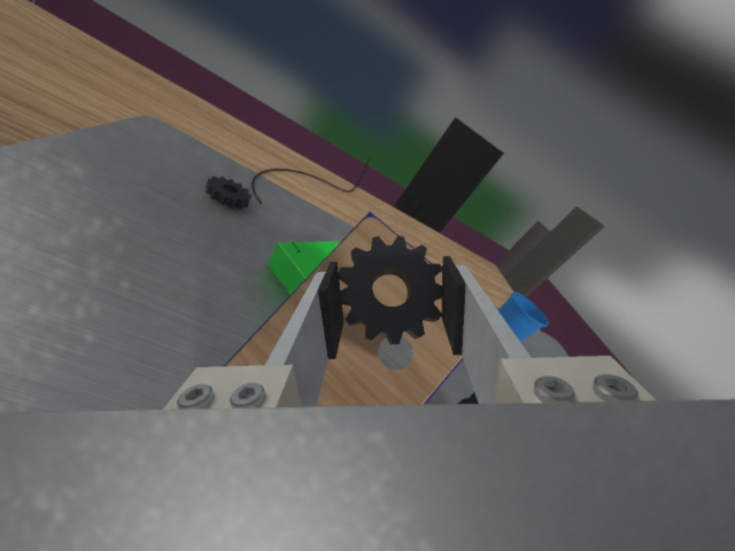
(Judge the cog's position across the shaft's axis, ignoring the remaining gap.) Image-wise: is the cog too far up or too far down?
Too far up

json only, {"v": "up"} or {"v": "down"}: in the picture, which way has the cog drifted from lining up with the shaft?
{"v": "up"}

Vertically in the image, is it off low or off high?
High

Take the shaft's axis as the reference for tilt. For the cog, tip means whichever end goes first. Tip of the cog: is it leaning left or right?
Left.

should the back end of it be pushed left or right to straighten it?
left

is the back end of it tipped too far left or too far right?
right

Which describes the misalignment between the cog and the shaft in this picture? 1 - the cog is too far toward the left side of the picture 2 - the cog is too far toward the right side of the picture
1

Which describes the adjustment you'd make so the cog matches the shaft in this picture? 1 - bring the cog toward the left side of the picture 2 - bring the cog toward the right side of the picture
2
